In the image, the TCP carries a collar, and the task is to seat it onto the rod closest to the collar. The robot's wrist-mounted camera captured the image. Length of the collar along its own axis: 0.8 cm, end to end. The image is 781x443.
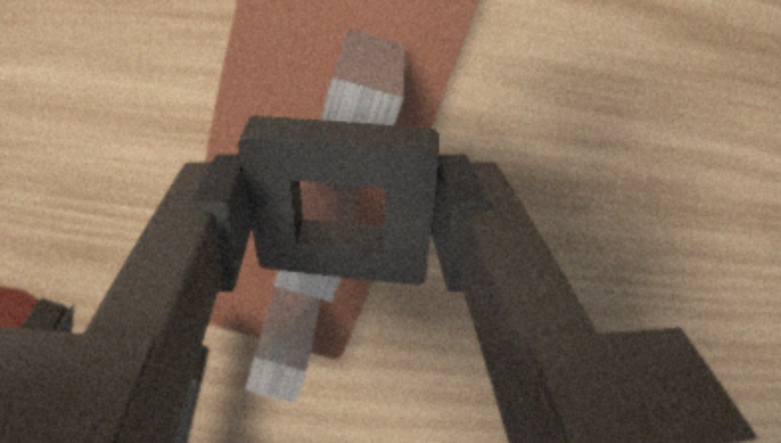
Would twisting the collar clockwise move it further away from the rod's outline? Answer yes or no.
No

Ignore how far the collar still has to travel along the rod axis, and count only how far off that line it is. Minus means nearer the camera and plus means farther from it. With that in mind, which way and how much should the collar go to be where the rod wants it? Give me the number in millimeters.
-4.0 mm

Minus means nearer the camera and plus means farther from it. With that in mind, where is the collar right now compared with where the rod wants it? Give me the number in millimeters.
+4.0 mm

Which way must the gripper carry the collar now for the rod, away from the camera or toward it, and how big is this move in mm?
Toward the camera, 4.0 mm.

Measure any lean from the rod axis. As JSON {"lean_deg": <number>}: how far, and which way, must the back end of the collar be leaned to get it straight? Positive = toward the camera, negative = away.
{"lean_deg": 13}

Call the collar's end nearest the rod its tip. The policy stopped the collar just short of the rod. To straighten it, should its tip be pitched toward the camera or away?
Its tip should be pitched away from the camera.
